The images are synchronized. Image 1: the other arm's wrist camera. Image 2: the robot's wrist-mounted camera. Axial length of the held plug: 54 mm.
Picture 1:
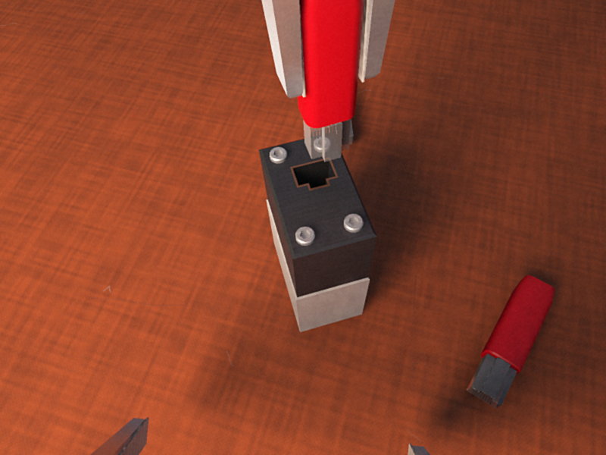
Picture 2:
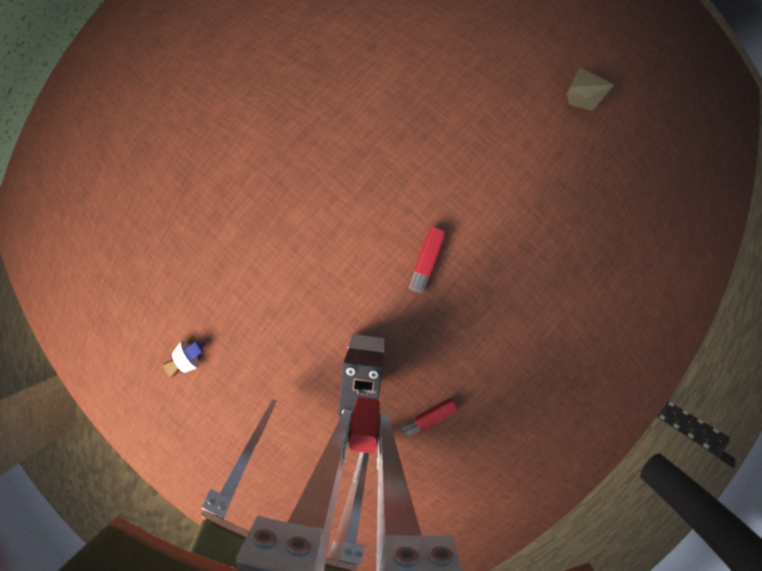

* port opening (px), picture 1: (313, 172)
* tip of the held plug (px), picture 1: (326, 146)
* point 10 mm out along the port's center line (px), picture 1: (313, 152)
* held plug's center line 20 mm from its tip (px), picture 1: (326, 96)
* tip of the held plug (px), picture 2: (368, 394)
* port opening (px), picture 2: (363, 385)
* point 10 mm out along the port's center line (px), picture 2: (362, 392)
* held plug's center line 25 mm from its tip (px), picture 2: (366, 414)
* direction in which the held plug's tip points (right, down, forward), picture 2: [0.02, -0.10, 0.99]
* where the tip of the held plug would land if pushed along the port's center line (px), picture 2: (369, 386)
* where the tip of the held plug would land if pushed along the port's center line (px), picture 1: (326, 169)
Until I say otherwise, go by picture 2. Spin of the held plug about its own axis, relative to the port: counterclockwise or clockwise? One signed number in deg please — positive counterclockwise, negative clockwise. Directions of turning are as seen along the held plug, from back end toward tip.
2
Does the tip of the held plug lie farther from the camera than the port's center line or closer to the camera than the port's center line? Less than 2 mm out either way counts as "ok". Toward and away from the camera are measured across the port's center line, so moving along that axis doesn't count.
ok
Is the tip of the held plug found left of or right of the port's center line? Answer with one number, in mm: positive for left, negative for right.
-4.0
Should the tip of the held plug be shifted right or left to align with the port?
left
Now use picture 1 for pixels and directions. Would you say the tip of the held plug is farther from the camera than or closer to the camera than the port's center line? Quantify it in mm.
0.9 mm farther
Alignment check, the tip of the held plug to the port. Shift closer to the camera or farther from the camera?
closer
